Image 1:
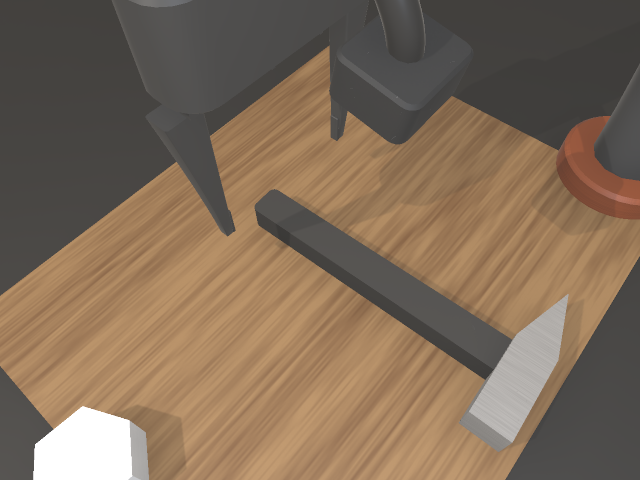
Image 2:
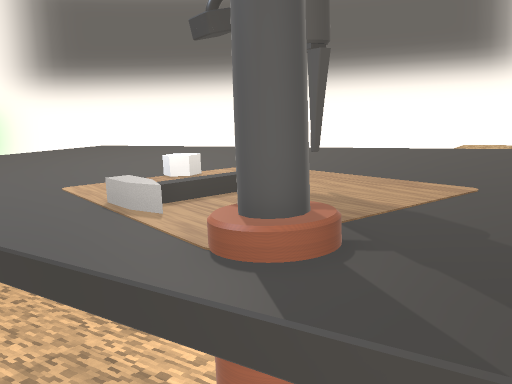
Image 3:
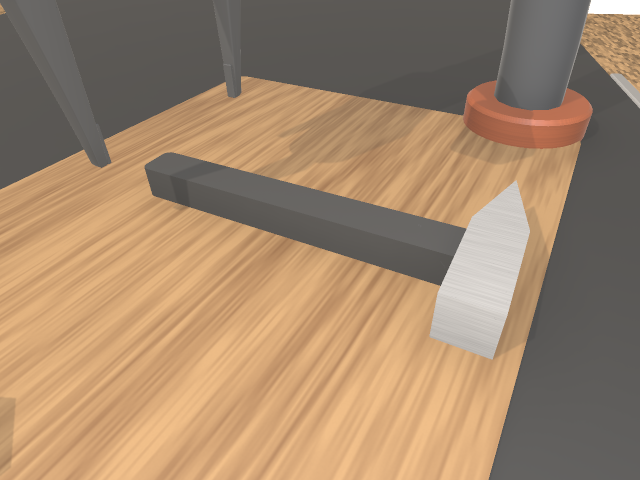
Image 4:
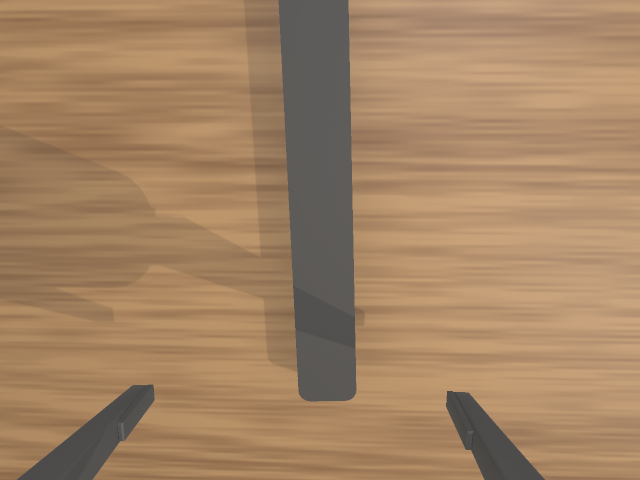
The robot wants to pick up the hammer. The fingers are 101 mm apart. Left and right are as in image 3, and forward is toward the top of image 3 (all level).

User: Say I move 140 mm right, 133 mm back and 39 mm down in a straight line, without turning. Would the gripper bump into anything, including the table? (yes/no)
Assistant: yes
